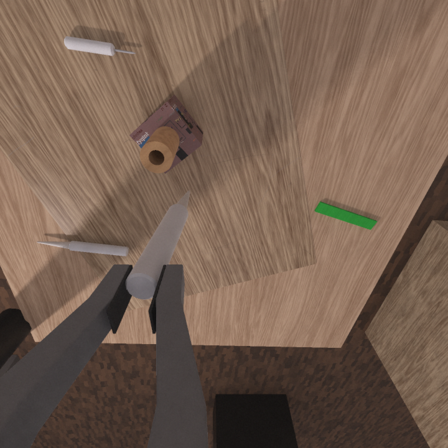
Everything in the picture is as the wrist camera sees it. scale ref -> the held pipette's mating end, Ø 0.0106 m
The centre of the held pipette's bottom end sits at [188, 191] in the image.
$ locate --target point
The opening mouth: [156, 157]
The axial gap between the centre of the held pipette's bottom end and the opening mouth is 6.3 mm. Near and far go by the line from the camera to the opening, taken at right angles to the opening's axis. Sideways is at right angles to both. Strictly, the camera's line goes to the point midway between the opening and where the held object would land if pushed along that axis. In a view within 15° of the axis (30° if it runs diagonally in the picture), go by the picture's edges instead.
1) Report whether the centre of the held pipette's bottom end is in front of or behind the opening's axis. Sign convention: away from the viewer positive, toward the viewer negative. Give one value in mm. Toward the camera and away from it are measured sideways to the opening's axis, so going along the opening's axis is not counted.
16.1

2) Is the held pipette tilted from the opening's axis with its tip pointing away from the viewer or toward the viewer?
away

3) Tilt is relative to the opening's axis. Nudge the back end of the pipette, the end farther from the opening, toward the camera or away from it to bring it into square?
Away from it

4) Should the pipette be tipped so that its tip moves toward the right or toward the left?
Its tip should move toward the left.
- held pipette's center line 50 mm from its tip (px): [176, 215]
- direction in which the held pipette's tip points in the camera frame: [0.04, -0.44, 0.90]
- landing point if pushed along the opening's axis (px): [189, 188]
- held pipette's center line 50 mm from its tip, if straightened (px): [183, 222]
